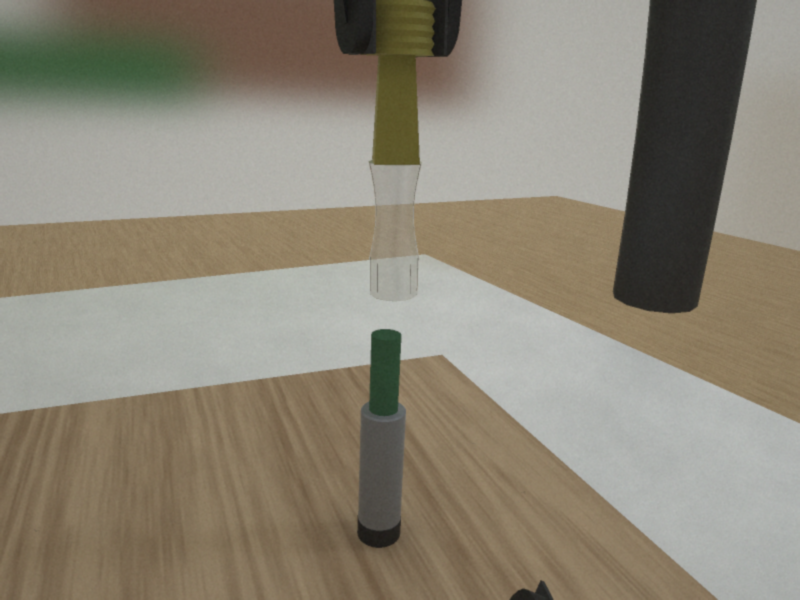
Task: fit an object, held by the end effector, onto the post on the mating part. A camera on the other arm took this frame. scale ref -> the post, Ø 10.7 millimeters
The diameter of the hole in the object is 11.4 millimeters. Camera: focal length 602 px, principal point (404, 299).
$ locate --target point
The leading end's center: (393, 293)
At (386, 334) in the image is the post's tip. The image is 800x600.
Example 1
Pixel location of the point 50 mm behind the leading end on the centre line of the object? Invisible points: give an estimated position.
(395, 143)
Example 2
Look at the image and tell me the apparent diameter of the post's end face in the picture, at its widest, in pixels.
30 px
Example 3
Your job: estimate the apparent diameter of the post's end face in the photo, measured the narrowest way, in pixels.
11 px
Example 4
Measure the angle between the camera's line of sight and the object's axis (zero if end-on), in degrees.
70°
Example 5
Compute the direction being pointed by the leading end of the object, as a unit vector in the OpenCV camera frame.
[-0.02, 0.94, 0.35]
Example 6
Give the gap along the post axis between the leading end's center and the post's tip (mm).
15 mm
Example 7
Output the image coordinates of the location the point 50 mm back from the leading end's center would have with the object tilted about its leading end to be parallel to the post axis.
(400, 143)
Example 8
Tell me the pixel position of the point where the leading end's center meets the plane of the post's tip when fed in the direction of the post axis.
(392, 334)
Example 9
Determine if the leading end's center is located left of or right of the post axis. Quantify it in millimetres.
Right, 2 mm
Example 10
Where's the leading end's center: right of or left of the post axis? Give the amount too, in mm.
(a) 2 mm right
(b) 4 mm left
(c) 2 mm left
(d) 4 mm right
a
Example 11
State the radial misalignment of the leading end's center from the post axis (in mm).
2 mm
